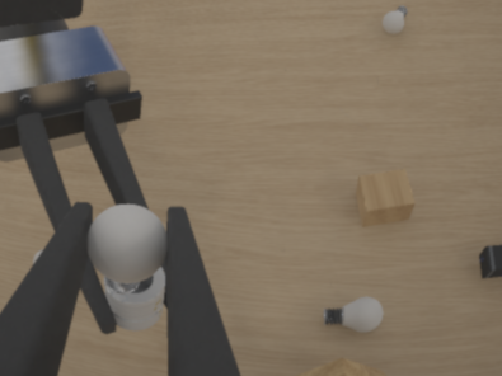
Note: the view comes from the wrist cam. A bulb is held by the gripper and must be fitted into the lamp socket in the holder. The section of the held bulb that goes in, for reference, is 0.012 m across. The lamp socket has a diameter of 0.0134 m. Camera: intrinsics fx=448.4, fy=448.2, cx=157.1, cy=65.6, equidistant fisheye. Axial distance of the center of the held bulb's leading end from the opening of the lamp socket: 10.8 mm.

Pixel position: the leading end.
(122, 278)
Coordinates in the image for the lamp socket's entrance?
(134, 277)
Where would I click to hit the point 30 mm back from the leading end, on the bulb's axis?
(128, 237)
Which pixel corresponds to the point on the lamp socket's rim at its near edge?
(135, 293)
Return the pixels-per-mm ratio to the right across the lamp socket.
2.8
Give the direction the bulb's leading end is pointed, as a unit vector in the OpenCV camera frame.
[-0.12, 0.76, 0.64]
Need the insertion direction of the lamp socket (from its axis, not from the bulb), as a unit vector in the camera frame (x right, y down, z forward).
[-0.03, 0.86, 0.51]
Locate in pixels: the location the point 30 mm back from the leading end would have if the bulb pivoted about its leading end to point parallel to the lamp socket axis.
(119, 222)
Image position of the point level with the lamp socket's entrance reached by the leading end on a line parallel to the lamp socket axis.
(122, 294)
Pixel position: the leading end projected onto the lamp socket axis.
(134, 261)
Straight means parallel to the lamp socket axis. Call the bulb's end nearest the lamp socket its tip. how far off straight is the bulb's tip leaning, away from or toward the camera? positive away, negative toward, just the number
+10°
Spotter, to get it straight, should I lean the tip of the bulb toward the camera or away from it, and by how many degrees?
Toward the camera, 10°
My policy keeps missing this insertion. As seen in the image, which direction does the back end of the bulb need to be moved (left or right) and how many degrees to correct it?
Left, 4 degrees
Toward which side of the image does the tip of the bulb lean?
Left
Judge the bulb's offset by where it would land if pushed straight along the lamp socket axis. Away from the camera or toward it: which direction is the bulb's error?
Toward the camera.
